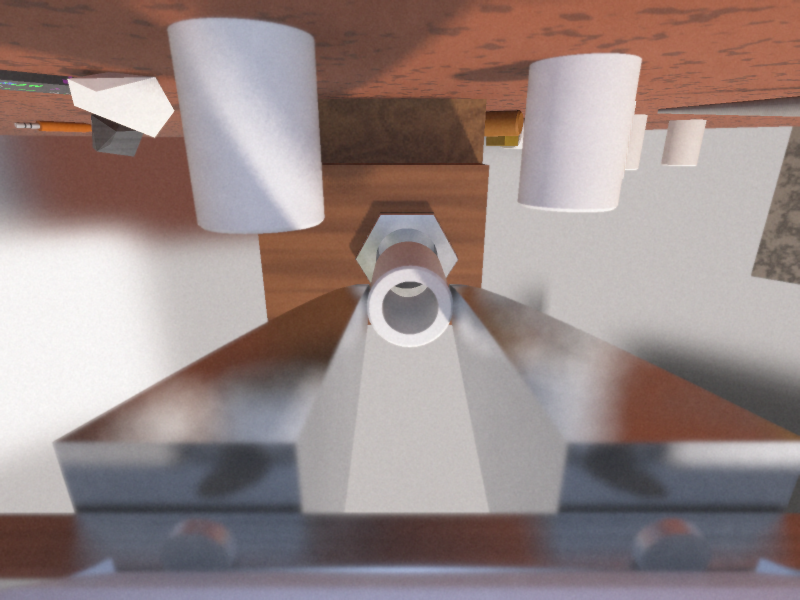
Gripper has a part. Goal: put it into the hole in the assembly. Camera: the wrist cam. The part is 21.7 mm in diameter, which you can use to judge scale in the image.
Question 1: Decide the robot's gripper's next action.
It's lined up and straight, so slide it straight in.
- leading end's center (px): x=408, y=275
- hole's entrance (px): x=406, y=259
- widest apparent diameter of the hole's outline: 62 px
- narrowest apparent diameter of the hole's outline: 60 px
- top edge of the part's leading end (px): x=408, y=241
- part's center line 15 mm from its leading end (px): x=409, y=290
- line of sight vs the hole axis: 14°
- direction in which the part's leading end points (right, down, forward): [0.00, -0.33, 0.94]
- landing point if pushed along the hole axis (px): x=407, y=259
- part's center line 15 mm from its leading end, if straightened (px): x=409, y=290
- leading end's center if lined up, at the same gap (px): x=407, y=275
